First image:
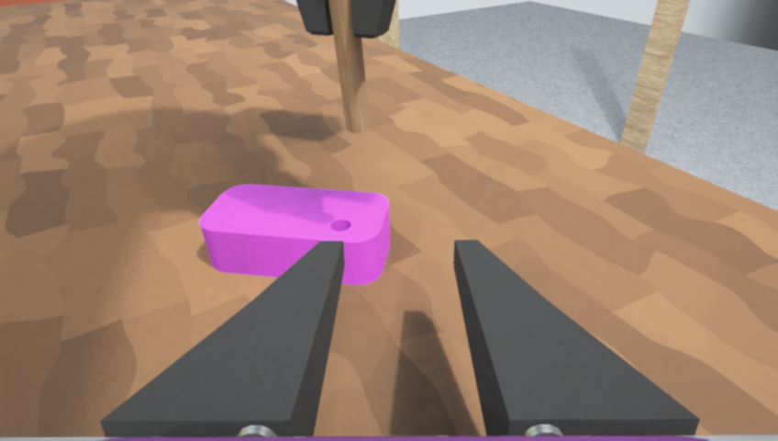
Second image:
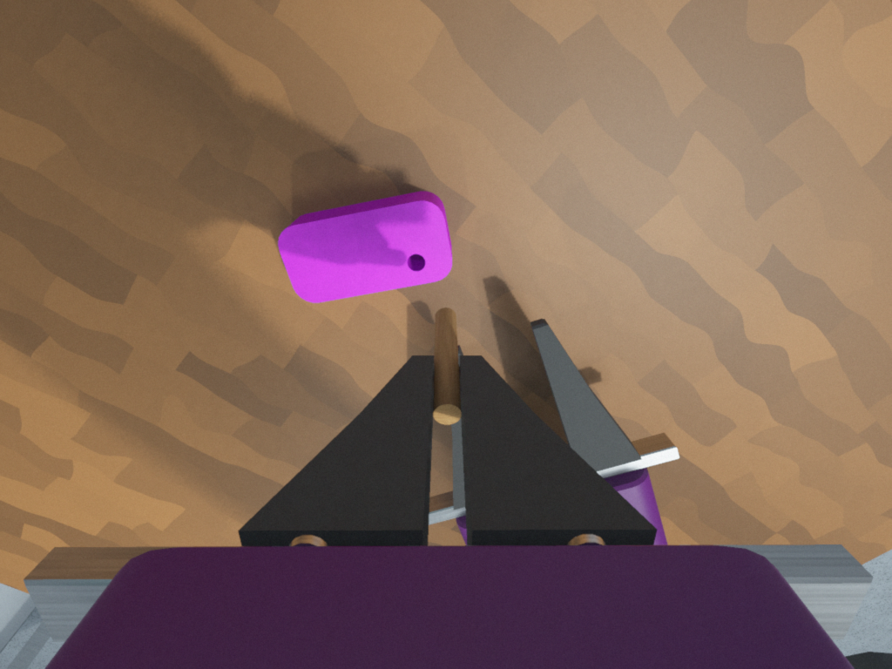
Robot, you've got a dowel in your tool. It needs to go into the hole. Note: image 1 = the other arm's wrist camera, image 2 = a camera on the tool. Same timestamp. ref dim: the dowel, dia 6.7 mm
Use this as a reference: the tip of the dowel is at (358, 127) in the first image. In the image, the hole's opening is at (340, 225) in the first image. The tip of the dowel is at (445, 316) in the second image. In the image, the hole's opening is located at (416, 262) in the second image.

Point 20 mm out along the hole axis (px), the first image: (335, 172)
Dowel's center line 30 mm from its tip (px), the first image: (344, 14)
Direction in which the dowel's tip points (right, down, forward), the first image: [0.05, 0.76, 0.65]
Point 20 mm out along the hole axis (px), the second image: (413, 282)
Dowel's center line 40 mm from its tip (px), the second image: (447, 405)
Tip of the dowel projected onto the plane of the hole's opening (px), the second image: (445, 273)
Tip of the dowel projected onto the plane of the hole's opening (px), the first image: (366, 238)
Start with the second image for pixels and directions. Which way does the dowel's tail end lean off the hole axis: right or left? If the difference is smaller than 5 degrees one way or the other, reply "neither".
neither
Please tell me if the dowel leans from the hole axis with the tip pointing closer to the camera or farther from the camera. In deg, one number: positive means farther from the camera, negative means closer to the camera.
-7
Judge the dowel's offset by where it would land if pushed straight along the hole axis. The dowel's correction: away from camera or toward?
Toward the camera.
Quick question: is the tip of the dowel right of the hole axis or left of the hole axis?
Right
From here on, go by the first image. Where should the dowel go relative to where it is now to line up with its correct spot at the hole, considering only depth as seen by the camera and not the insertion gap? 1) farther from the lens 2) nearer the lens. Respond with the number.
1
